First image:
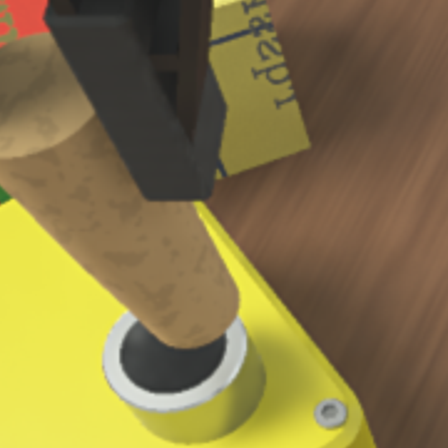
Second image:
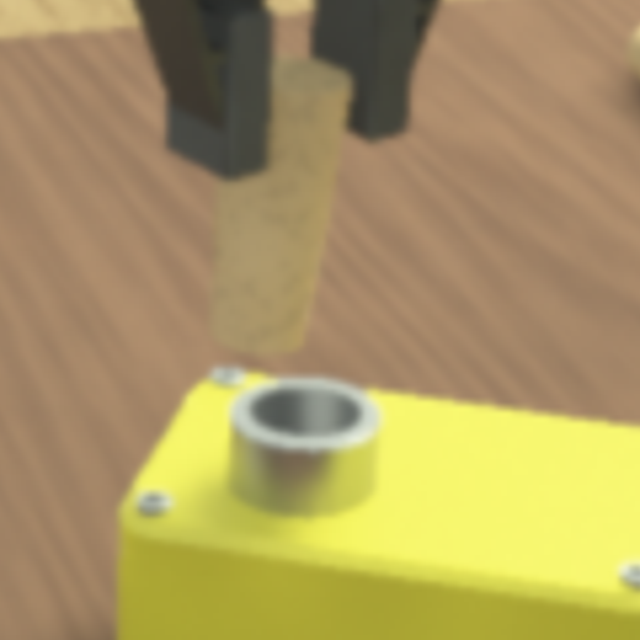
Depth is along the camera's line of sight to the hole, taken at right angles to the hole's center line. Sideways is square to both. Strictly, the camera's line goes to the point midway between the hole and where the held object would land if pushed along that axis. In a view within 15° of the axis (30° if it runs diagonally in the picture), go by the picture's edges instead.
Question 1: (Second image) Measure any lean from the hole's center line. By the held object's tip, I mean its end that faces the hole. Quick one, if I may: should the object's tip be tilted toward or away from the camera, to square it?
Away
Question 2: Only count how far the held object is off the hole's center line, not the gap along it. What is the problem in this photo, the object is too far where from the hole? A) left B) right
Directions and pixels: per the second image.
A
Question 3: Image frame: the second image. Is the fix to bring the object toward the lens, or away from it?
Away from the lens, 4 mm.
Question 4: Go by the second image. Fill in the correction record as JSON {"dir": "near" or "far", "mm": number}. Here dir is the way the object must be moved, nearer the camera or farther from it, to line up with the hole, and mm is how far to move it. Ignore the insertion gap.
{"dir": "far", "mm": 4}
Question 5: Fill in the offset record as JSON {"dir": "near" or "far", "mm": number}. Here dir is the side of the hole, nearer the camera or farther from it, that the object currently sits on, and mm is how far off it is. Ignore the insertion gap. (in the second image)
{"dir": "near", "mm": 4}
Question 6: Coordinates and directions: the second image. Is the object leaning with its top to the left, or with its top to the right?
Top to the right
